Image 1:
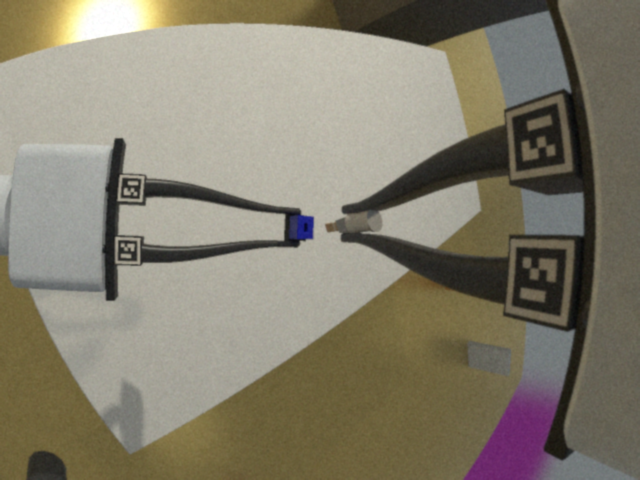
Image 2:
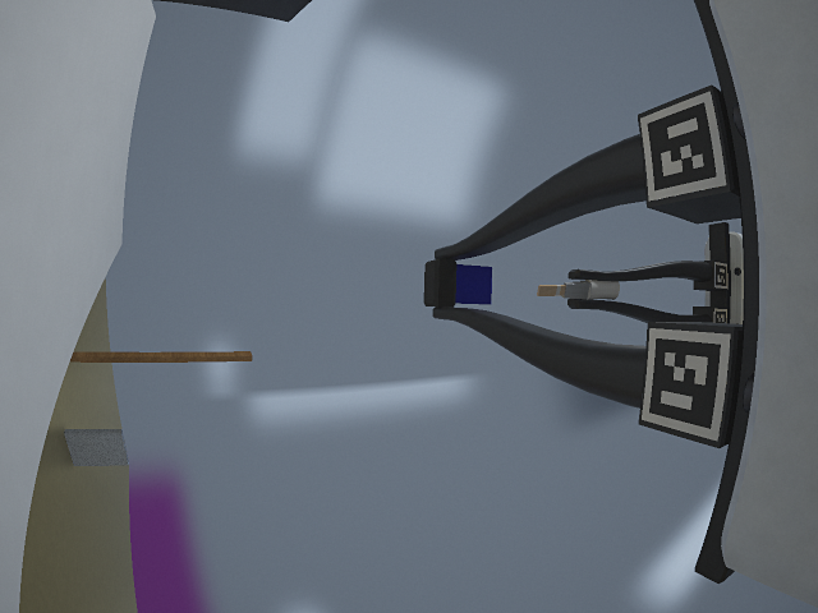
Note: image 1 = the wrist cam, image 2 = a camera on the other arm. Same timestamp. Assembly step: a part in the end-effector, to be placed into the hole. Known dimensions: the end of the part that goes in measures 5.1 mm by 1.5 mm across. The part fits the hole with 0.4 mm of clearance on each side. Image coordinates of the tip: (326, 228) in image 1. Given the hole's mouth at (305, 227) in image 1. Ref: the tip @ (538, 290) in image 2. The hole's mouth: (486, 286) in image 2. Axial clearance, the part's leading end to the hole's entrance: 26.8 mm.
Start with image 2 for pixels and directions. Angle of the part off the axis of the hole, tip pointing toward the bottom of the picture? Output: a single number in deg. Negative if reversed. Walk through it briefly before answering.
Tip at (538, 290)
30 mm back along its center line: (589, 290)
If it were straight, that would be at (589, 293)
The difference has a component of 3.8 px toward the top of the picture
At about 2.14 px/mm, that's 3.8 / 2.14 = 1.8 mm
Its back end leans asin(1.8 / 30) = 3° that way, so its tip points toward the bottom of the picture
So: 3
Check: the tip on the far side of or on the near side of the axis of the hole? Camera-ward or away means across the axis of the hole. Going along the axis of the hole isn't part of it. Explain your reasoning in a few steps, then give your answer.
Image 2: tip at (538, 290), hole at (486, 286)
Image 1: tip at (326, 228), hole at (305, 227)
Let g be the gap along the axis, d the offset away from image 2's camera, and s the offset downward in image 2
s ≈ 0.7 mm
In image 2 it looks 22.9 mm out along the axis: 0.89 g - 0.45 d = 22.9
In image 1 it looks 11.5 mm out along the axis: 0.36 g + 0.93 d - 0.04 s = 11.5
Solving: g = 26.8 mm, d = 2.0 mm
So: far side
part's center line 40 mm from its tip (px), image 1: (365, 221)
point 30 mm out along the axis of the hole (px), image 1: (326, 226)
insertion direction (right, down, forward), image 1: [-0.40, -0.02, 0.92]
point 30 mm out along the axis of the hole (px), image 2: (547, 289)
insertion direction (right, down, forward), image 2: [-0.96, -0.03, -0.28]
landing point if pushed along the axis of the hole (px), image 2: (483, 287)
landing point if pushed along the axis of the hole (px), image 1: (308, 228)
